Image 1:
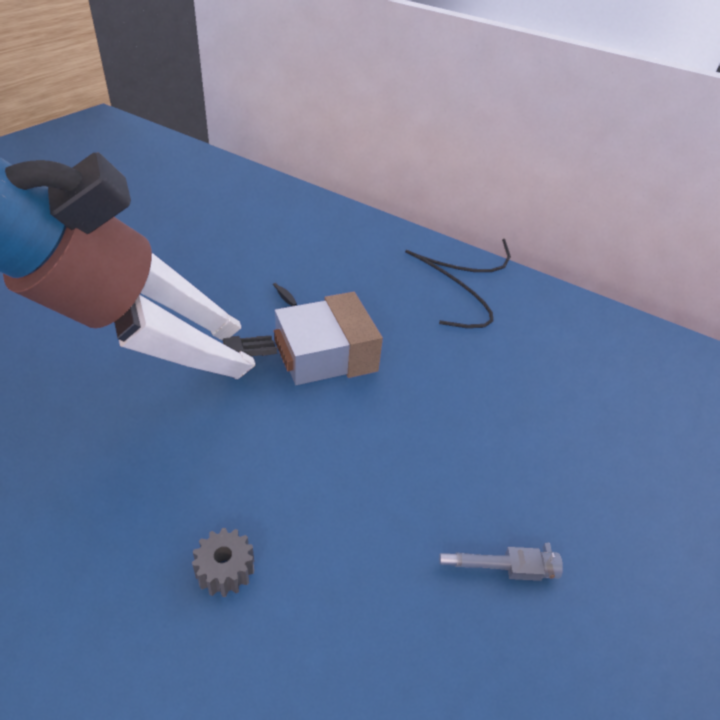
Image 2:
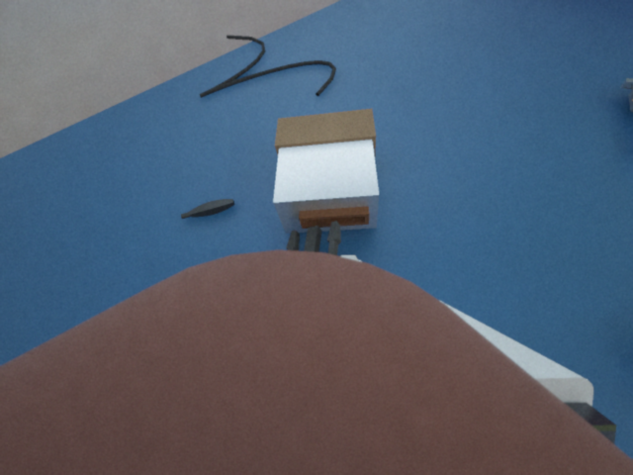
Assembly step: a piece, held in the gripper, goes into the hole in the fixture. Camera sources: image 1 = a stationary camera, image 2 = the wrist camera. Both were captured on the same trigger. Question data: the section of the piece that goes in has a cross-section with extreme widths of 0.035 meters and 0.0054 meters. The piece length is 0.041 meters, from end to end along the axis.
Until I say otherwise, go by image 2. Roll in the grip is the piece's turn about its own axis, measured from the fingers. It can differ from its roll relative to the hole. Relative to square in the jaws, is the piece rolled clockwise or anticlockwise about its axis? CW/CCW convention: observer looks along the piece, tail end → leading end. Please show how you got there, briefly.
Across its leading end, its midline runs from (293, 233) to (338, 223)
Square in the fingers, that would run from (289, 226) to (341, 230)
So it's rolled about 27° anticlockwise
Answer: anticlockwise

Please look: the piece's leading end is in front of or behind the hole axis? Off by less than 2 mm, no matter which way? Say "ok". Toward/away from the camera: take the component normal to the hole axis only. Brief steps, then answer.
Image 2: leading end at (315, 228), hole at (334, 221)
Image 1: leading end at (274, 344), hole at (280, 350)
Let g be the gap along the axis, d the offset away from image 2's camera, and s the offset to the right in image 2
s ≈ -11.5 mm
In image 2 it looks 3.9 mm out along the axis: 0.82 g + 0.58 d + 0.02 s = 3.9
In image 1 it looks -5.8 mm across the axis (down is positive): 0.65 d + 0.76 s = -5.8
Solving: g = 1.8 mm, d = 4.5 mm
Answer: behind

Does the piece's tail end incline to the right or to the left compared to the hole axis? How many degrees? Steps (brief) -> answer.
Leading end at (315, 228)
10 mm back along its center line: (312, 242)
If it were straight, that would be at (314, 242)
The difference has a component of 1.9 px to the left
At about 1.7 px/mm, that's 1.9 / 1.7 = 1.1 mm
Its tail end leans asin(1.1 / 10) = 6° that way, so its leading end points to the right
Answer: left, 6°

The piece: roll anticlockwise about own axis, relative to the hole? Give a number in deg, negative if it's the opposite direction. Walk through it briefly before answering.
Across its leading end, its midline runs from (293, 233) to (338, 223)
Matched to the hole, that would run from (289, 227) to (341, 229)
So it's rolled about 21° anticlockwise
Answer: 21

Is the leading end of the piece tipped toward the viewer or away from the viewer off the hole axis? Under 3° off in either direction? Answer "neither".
neither

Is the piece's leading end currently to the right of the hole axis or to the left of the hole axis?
left
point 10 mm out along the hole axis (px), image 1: (268, 352)
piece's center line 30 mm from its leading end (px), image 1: (238, 347)
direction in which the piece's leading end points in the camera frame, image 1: [0.96, -0.10, 0.26]
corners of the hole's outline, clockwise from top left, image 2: (303, 220), (365, 216), (364, 222), (305, 226)
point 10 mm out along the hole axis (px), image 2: (334, 235)
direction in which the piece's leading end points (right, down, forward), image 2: [0.12, -0.83, 0.55]
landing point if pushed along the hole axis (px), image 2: (315, 225)
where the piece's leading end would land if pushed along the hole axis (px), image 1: (276, 343)

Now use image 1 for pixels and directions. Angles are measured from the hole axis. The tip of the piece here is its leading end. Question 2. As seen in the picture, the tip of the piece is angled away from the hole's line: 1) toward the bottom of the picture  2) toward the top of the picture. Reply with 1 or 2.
1
